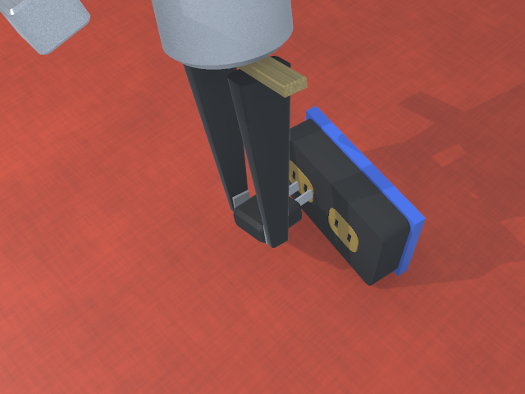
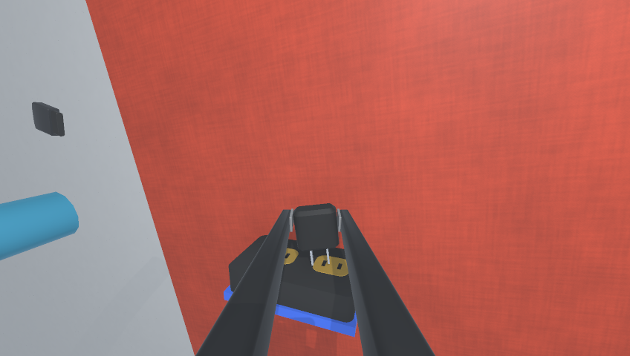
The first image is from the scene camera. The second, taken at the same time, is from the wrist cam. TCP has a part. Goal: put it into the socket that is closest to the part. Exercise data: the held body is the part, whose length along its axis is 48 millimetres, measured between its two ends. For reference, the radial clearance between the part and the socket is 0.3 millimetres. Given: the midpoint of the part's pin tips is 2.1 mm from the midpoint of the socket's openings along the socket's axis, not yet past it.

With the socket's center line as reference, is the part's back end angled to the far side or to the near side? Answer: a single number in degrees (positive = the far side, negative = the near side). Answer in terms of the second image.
-2
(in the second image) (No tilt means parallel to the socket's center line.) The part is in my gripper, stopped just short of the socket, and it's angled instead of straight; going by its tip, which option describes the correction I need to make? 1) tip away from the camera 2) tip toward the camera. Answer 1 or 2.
2
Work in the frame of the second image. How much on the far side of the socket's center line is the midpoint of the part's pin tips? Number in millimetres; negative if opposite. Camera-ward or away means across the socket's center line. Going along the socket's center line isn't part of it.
-1.1
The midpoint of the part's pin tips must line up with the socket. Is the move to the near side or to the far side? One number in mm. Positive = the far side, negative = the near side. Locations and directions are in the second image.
1.1
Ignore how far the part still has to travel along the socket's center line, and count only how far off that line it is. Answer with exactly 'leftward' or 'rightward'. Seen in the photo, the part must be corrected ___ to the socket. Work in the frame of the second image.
rightward
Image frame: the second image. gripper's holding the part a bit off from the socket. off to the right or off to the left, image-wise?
to the left
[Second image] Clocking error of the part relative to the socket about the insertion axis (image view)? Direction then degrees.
CCW 17 deg
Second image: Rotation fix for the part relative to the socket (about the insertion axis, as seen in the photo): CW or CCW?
CW
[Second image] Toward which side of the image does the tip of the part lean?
Right
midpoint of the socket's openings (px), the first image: (299, 181)
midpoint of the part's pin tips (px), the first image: (304, 189)
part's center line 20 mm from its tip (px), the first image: (281, 204)
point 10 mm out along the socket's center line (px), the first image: (287, 188)
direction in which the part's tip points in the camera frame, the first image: [0.76, -0.49, 0.43]
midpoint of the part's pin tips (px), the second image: (320, 262)
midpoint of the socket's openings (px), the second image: (331, 264)
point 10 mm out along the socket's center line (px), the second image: (332, 253)
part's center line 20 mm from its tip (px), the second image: (318, 240)
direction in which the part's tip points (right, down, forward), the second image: [0.11, 0.95, 0.29]
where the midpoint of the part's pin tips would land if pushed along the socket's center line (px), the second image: (320, 264)
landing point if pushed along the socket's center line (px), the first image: (307, 187)
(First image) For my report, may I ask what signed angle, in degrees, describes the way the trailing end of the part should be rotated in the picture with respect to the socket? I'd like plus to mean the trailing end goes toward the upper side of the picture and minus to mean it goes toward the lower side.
+4°
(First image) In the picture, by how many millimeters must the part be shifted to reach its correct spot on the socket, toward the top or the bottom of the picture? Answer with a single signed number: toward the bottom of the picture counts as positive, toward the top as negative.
-5.8 mm
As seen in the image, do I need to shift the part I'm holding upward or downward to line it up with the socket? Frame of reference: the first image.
upward
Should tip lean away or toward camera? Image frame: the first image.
toward
